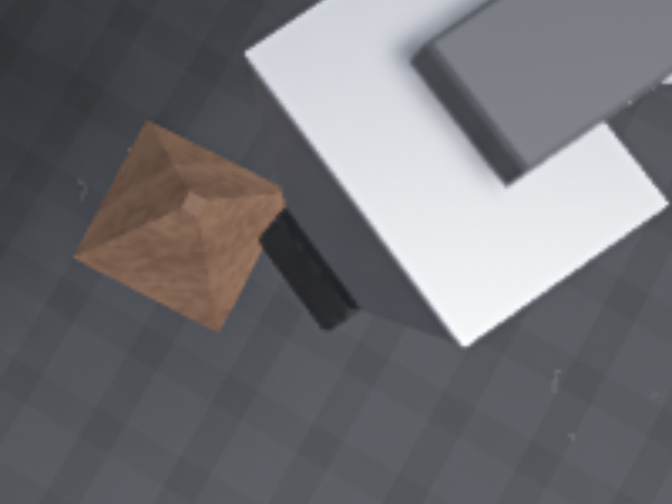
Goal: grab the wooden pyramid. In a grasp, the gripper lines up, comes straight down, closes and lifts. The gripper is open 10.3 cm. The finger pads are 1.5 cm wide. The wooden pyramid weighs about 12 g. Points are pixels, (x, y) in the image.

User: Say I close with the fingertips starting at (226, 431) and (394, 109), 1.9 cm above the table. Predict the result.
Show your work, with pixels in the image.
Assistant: Way in: clear.
Between the pads: nothing. They close 2.2 cm to the side of it.
Answer: The fingers miss it, and close on air.
